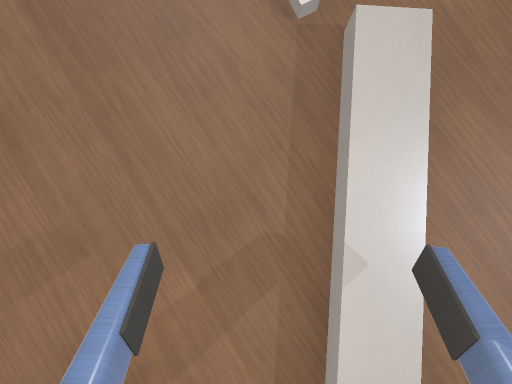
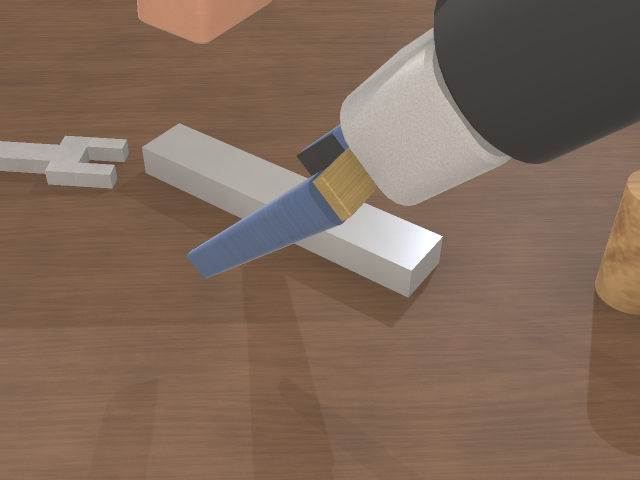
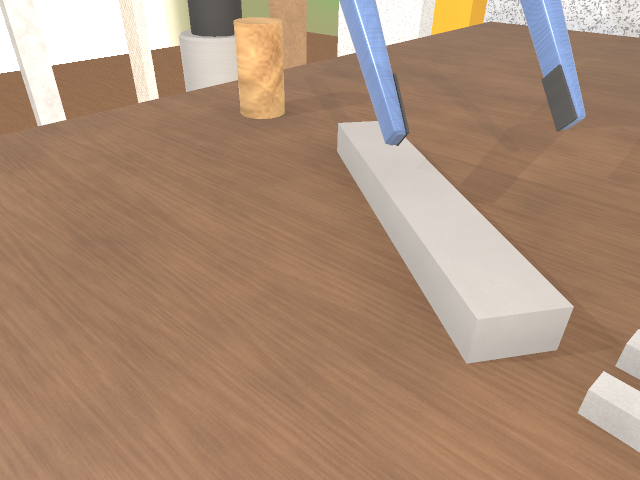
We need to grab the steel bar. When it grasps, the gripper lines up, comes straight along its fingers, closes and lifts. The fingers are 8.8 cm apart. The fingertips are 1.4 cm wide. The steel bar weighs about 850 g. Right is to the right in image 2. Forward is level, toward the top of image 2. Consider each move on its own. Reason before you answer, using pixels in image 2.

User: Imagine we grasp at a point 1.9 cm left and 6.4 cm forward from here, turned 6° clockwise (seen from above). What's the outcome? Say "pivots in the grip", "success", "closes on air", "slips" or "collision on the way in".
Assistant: Open fingertips: (172, 174) and (279, 105)
Their height above the table: 3.7 cm
Way in: clear.
Between the pads: nothing. They close 1.8 cm to the side of it.
Answer: closes on air

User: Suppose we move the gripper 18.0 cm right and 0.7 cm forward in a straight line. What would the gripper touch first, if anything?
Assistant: Path of the gripper's tip: (257, 209) to (612, 205)
Height above the table: 3.6 cm to 3.6 cm
Nothing is in the way.
Answer: Nothing

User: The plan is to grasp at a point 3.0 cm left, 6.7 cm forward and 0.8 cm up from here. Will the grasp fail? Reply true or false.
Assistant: Open fingertips: (159, 161) and (255, 88)
Their height above the table: 4.4 cm
Way in: clear.
Between the pads: nothing. They close 3.0 cm to the side of it.
Answer: true

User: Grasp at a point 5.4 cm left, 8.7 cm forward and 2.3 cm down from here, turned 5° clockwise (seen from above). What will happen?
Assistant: Open fingertips: (121, 183) and (224, 116)
Their height above the table: 1.3 cm
Way in: clear.
The fingers overlap it by 1.5 cm from their tips.
Width at the pads: 3.2 cm
Once gripped, the pads press on it head-on.
Weight: about 850 g
Center of mass: (283, 202)
That's more twist than the pads can resist.
Answer: It swings in the fingers, since they grip too far from its center of mass.

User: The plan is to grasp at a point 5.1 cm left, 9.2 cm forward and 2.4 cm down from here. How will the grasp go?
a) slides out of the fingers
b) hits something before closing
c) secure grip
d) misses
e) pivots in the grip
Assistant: Open fingertips: (134, 182) and (225, 112)
Their height above the table: 1.2 cm
Way in: clear.
The fingers overlap it by 1.6 cm from their tips.
Width at the pads: 3.4 cm
Once gripped, the pads press on it about 5° from head-on.
Weight: about 850 g
Center of mass: (283, 202)
That's more twist than the pads can resist.
Answer: e
